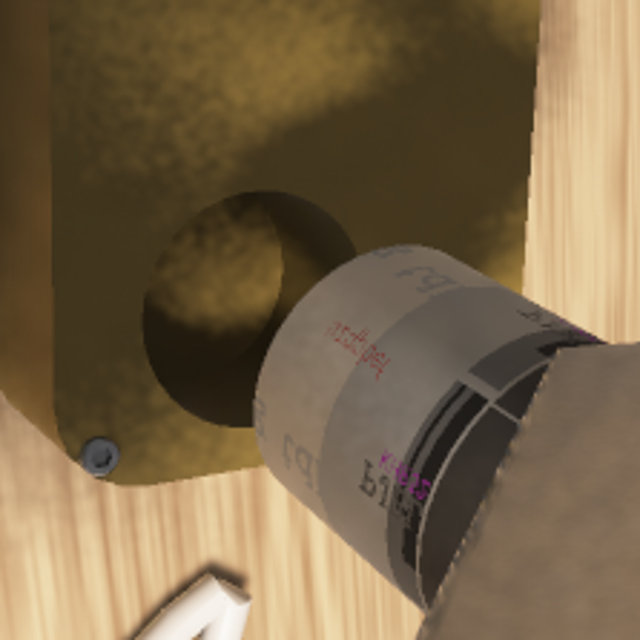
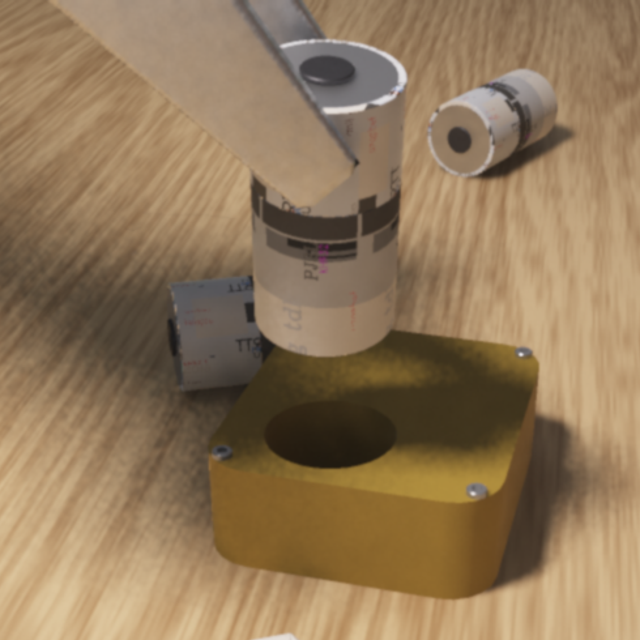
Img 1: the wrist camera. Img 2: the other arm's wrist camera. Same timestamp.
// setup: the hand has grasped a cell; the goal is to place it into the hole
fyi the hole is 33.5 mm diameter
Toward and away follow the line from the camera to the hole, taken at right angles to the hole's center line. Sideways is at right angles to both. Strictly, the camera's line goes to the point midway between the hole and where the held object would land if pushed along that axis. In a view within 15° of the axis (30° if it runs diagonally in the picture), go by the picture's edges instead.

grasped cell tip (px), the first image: [378, 377]
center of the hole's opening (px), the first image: [260, 311]
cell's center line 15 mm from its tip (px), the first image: [456, 432]
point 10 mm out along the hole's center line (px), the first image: [294, 326]
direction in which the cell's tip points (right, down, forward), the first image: [-0.64, -0.35, 0.69]
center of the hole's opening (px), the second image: [330, 433]
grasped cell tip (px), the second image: [324, 315]
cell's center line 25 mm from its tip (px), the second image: [325, 224]
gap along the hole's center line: 33 mm
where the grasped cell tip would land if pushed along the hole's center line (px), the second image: [325, 434]
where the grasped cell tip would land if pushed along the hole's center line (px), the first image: [253, 317]
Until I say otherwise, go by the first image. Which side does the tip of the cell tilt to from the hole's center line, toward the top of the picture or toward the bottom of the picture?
up
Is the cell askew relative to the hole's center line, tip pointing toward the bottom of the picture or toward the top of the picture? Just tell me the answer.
up
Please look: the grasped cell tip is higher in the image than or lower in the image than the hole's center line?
lower
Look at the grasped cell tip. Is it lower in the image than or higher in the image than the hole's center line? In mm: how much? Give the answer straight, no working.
1 mm lower
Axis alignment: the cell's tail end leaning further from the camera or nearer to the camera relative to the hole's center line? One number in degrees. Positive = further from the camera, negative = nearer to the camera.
+7.6
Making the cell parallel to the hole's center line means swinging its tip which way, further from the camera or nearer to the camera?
further
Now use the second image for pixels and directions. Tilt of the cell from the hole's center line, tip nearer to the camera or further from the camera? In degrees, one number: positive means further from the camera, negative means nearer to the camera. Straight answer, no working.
+10.2
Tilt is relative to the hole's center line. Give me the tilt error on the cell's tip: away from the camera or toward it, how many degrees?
Away from the camera, 10.2°
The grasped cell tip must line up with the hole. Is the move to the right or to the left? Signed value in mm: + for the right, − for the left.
+1
